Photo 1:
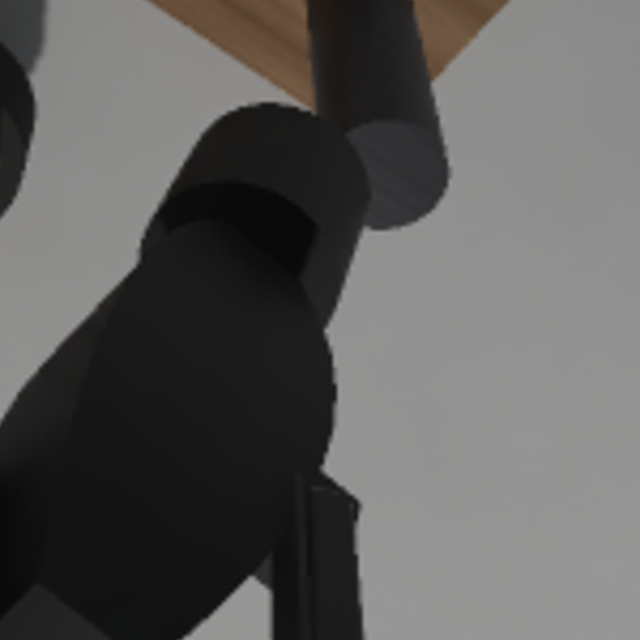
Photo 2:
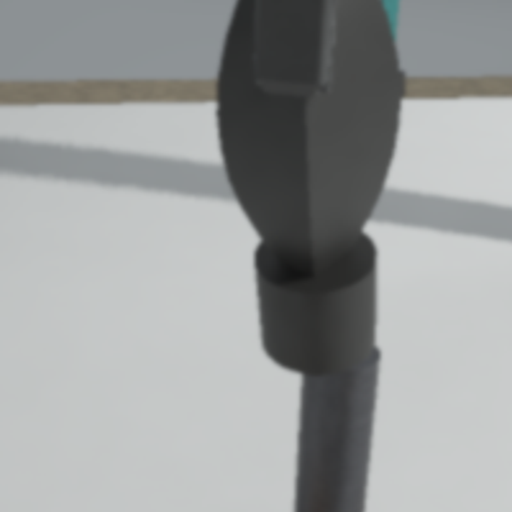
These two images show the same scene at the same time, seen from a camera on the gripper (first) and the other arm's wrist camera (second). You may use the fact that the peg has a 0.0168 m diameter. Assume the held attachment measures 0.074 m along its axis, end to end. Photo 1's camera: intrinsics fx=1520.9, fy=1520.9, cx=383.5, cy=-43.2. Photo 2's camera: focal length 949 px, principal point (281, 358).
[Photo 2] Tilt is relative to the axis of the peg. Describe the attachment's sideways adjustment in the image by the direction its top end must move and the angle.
Right, 4°
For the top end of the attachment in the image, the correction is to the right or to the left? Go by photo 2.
right
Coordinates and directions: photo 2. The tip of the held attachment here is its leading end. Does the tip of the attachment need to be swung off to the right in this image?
No.
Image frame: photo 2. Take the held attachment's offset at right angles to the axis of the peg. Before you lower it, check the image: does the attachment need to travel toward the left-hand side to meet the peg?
No
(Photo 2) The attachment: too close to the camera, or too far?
Too close
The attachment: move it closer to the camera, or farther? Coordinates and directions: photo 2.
Farther
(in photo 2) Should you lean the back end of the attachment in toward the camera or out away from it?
away
